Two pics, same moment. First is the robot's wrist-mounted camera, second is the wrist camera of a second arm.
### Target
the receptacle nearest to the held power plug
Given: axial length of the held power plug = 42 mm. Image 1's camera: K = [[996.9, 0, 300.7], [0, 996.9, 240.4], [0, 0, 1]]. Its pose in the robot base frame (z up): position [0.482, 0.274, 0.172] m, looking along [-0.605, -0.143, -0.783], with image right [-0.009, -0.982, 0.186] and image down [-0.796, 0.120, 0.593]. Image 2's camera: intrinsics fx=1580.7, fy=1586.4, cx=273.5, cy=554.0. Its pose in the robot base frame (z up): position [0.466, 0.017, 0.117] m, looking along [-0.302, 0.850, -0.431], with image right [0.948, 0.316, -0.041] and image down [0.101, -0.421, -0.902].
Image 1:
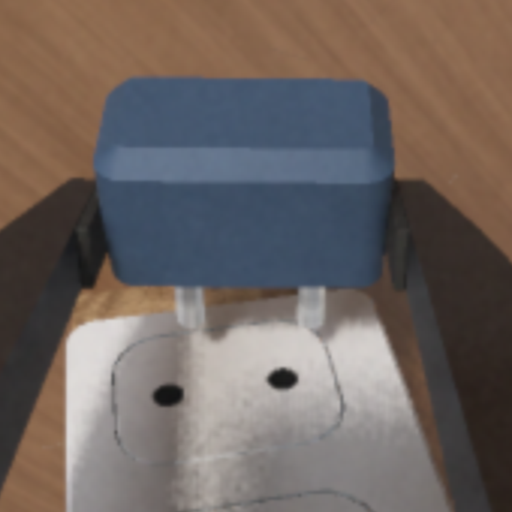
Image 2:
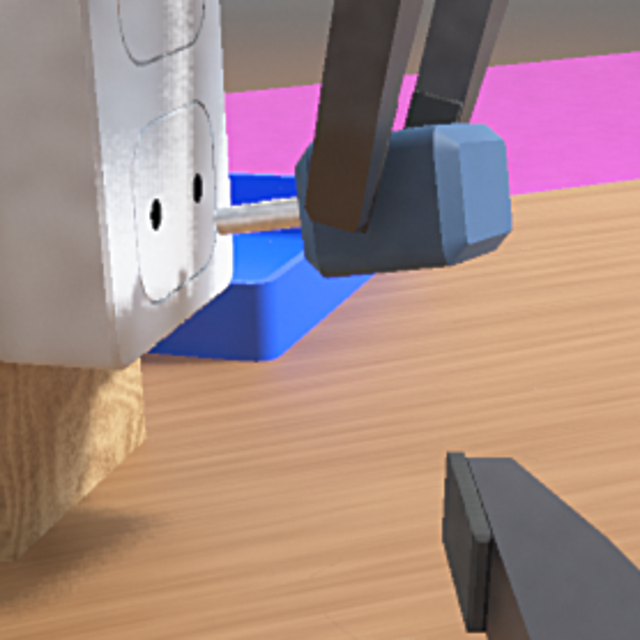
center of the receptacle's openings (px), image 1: [226, 387]
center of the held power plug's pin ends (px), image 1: [251, 320]
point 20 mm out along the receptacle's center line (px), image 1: [218, 294]
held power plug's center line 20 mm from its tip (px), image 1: [248, 231]
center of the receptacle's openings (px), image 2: [177, 201]
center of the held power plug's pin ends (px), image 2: [239, 218]
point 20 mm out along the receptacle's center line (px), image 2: [289, 205]
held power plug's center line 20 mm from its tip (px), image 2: [354, 205]
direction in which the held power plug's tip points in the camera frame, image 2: [-0.93, 0.03, 0.36]
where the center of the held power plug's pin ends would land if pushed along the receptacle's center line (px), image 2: [167, 215]
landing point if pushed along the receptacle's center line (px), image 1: [254, 377]
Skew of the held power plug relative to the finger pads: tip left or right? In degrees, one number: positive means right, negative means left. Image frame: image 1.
-0.4
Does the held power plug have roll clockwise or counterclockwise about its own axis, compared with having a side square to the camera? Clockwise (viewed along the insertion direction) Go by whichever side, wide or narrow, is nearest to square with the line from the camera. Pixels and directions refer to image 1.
clockwise
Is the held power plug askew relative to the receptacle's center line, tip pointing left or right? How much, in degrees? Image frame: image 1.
left, 0.8 deg
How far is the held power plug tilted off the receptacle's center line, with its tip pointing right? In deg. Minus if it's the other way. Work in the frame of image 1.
-0.8
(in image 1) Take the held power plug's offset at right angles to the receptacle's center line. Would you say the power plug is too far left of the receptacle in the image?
No
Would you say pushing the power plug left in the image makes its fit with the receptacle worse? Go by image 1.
No
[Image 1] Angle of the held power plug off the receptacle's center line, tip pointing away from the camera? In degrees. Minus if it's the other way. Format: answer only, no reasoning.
8.4
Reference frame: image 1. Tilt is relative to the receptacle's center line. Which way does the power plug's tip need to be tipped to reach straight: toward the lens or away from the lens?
Toward the lens, by 8.4°.
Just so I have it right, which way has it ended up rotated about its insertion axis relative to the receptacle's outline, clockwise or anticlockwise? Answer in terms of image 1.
Clockwise
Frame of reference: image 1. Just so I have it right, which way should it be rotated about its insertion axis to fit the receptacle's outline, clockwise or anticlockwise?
Anticlockwise
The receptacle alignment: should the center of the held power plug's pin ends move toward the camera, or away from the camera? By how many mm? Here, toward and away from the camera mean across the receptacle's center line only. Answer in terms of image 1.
toward, 1.8 mm
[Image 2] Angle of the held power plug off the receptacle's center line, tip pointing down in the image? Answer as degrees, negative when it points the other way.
8.1
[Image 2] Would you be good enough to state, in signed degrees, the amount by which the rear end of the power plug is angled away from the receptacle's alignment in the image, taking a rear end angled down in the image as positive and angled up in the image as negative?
-8.1°
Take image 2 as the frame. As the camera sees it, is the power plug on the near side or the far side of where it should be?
the near side
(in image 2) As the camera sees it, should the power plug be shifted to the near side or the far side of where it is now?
the far side
